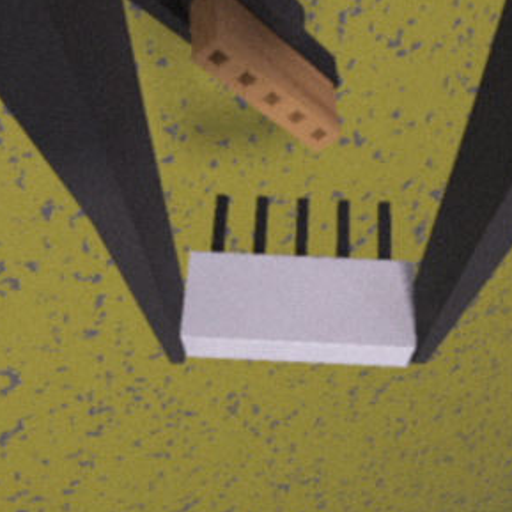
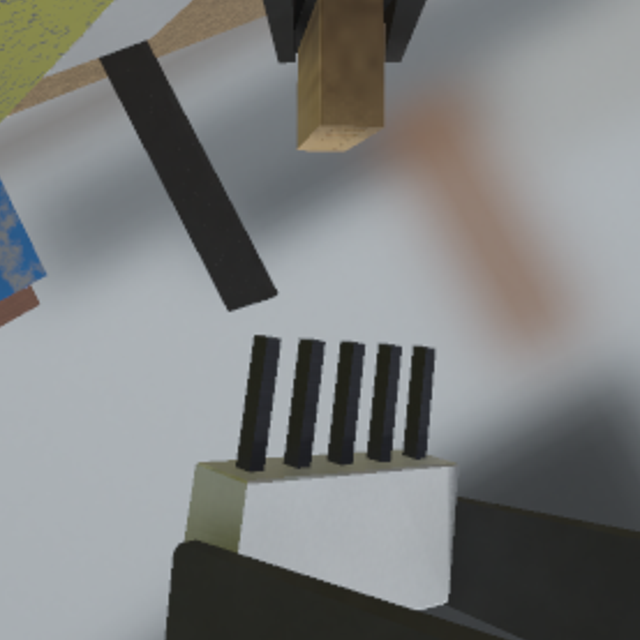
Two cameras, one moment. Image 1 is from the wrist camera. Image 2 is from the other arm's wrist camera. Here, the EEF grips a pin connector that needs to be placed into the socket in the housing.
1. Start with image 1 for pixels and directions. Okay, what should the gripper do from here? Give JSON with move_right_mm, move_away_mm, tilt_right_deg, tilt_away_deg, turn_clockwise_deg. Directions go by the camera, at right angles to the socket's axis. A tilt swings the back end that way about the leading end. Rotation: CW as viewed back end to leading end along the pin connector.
{"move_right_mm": -4.2, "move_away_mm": -0.7, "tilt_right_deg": 7, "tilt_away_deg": -2, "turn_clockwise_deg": 48}

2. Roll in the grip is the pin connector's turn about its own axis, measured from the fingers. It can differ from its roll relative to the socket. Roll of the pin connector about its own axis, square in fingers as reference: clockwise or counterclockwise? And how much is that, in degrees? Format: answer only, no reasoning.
0°
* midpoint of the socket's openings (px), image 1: (272,100)
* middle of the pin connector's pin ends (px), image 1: (303,201)
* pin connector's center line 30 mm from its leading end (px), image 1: (297,341)
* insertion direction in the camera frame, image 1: [-0.08, -0.90, 0.43]
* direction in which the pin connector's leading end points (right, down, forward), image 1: [0.05, -0.92, 0.39]
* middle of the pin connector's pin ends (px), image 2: (353,342)
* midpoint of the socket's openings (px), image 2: (334,140)
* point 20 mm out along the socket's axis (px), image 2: (333,293)
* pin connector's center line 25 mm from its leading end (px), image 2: (329,550)
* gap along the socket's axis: 26.4 mm
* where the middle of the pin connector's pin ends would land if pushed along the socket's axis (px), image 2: (352,142)
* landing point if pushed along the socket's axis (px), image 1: (291,100)

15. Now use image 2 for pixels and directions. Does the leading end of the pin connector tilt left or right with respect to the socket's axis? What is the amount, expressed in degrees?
right, 7°

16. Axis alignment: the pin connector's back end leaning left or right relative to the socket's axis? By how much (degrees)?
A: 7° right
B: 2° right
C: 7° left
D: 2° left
C

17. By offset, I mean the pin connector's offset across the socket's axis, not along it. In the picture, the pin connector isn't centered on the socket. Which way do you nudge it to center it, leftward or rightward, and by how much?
Leftward, 2.6 mm
